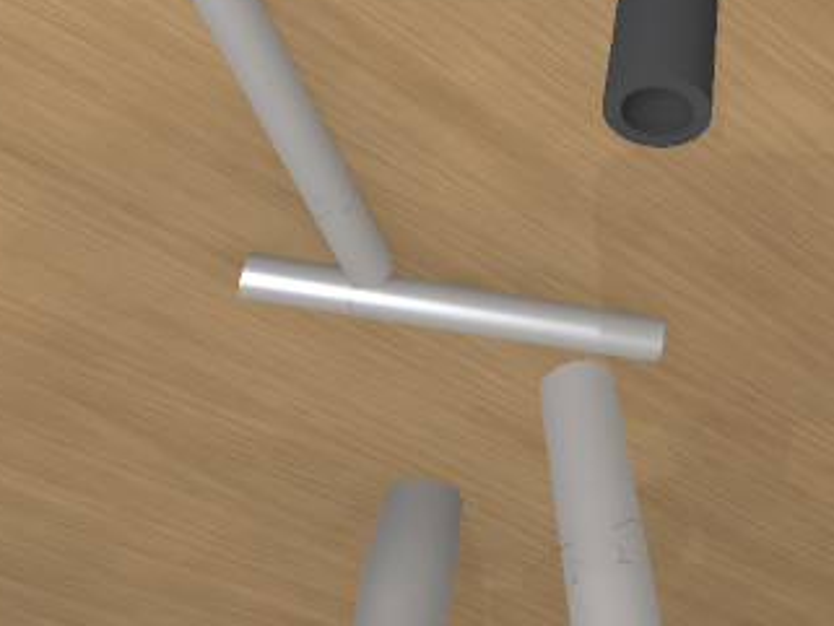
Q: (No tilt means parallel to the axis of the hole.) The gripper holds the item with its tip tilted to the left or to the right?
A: The tip is tilted to the left.
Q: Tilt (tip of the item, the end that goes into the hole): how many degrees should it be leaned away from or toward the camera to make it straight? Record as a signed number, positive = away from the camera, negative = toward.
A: -9°
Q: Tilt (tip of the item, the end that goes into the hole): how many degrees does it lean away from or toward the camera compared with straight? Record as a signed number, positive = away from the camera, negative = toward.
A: 9°
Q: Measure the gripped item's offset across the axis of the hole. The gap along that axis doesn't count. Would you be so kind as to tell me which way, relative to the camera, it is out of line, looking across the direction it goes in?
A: Away from the camera
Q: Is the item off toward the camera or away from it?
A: away
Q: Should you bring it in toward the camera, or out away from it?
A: In toward the camera
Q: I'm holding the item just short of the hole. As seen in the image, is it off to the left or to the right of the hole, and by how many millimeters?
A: To the left, 6.0 mm
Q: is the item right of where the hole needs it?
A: no
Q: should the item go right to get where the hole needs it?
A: yes
